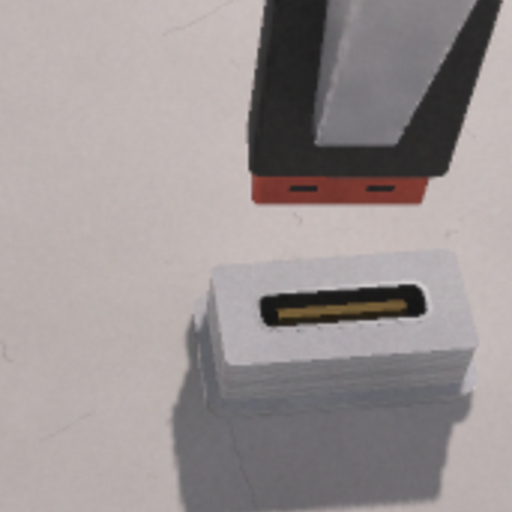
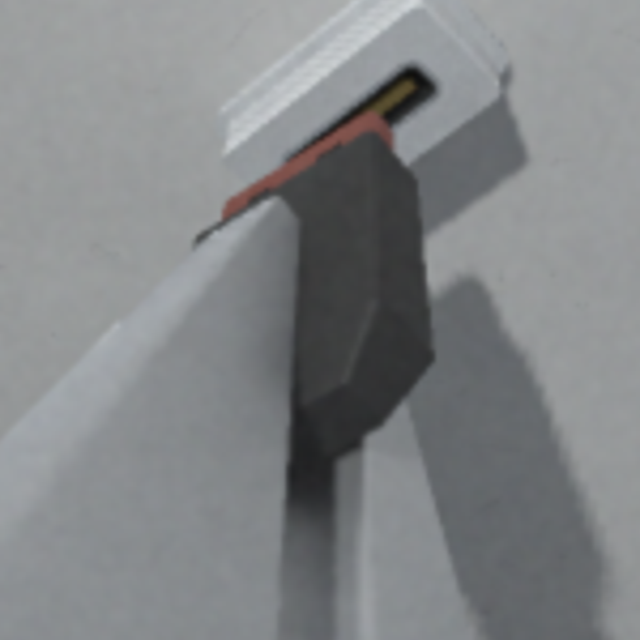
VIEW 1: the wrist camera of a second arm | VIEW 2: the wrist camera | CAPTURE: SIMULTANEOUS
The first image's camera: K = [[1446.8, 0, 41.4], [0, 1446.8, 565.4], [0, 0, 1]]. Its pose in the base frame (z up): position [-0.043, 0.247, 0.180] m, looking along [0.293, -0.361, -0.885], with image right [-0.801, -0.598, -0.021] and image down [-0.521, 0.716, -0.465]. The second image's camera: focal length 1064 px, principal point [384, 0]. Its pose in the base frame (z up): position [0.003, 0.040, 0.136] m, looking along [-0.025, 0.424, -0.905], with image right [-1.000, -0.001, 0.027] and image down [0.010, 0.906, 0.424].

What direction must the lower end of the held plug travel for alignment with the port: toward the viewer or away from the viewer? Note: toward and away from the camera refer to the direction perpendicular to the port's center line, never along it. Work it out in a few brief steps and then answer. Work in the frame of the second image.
The second image: tip at [307, 170], port at [360, 126]
The first image: tip at [336, 192], port at [342, 305]
Let g be the gap along the axis, d the offset away from the second image's camera, and s the offset to the right in the second image
s ≈ -6.6 mm
In the second image it looks 5.2 mm out along the axis: 0.53 g + 0.85 d + 0.04 s = 5.2
In the first image it looks 14.7 mm out along the axis: 0.63 g - 0.72 d - 0.29 s = 14.7
Solving: g = 16.1 mm, d = -3.6 mm
Answer: away
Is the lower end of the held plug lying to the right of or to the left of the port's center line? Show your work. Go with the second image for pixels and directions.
Tip at [307, 170], port at [360, 126]
Gap along the axis ≈ 16.1 mm
Pushed straight in, it lands at [312, 102]
Its miss has a component of 48.5 px to the left
Scale that way ≈ 7.34 px/mm
Offset = 48.5 / 7.34 = 6.6 mm
Answer: left
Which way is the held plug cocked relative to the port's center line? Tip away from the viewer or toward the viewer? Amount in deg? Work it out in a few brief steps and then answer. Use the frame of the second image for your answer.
If it were straight, the held plug would be seen about 34° from end-on
It's seen about 34° from end-on
Its back end leans 34 - 34 = 0°
Answer: 0°
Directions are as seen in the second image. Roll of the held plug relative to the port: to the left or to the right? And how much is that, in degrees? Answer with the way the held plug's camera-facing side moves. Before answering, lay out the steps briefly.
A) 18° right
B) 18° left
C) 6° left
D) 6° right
Across its tip, its midline runs from [232, 217] to [385, 122]
Matched to the port, that would run from [238, 223] to [379, 115]
So it's rolled about 6° to the right
Answer: D
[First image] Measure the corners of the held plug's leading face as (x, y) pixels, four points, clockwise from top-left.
[250, 178], [419, 178], [423, 207], [251, 206]
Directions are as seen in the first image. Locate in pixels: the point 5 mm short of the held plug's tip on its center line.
[342, 166]
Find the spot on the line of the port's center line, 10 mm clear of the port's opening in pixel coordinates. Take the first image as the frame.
[354, 261]
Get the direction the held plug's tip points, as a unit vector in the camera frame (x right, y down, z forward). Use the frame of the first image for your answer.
[0.02, 0.46, 0.89]
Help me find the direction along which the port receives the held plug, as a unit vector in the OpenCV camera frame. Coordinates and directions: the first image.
[0.02, 0.46, 0.89]
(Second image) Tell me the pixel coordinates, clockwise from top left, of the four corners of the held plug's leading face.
[219, 203], [373, 107], [398, 136], [245, 230]
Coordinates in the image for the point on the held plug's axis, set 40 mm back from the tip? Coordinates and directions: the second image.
[290, 430]
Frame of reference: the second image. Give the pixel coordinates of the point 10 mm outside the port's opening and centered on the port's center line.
[360, 168]
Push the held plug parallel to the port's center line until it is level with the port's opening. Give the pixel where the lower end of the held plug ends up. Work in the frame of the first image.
[318, 268]
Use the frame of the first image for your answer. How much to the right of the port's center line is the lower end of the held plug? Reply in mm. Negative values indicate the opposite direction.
-4.7
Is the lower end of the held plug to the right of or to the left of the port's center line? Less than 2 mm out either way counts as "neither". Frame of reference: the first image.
left
